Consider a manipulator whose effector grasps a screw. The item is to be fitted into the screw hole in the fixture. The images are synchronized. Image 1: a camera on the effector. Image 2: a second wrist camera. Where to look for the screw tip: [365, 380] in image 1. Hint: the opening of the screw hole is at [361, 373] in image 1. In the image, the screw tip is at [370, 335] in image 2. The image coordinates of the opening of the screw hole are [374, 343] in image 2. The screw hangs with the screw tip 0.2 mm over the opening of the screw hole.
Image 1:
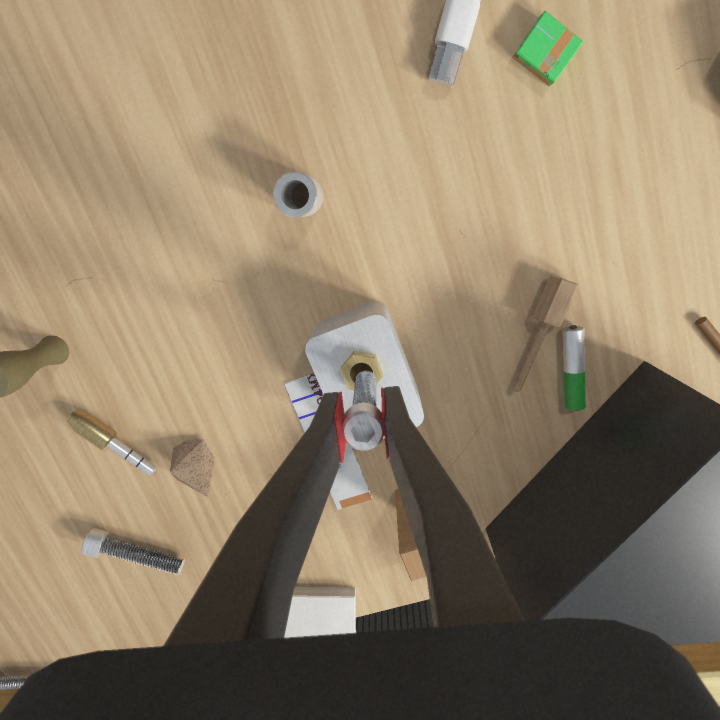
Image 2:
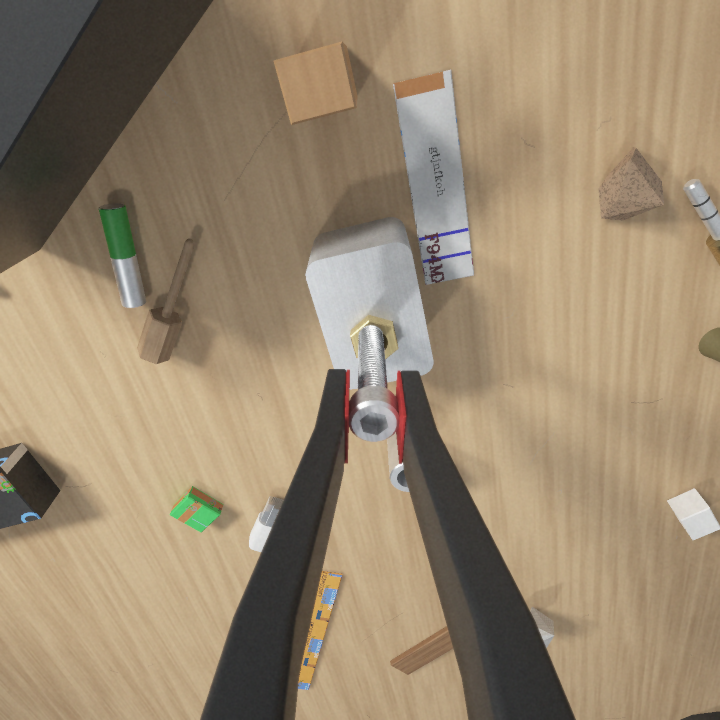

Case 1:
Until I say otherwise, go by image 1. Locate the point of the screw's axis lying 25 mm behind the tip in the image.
[364, 399]
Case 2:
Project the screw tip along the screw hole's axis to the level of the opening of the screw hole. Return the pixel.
[365, 380]
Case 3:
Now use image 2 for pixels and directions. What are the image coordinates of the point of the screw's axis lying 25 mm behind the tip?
[371, 368]
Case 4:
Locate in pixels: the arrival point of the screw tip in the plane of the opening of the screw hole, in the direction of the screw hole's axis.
[370, 335]
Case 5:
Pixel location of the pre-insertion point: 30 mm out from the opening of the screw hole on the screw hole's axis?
[376, 383]
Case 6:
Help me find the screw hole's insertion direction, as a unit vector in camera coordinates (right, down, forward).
[0.00, -0.50, 0.87]
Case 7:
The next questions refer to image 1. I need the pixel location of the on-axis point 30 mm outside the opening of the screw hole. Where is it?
[359, 396]
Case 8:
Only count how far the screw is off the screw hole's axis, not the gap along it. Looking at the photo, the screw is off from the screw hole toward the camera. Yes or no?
No
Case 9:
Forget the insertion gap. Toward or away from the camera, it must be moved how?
Toward the camera
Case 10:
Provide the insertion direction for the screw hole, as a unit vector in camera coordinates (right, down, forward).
[0.03, -0.28, 0.96]
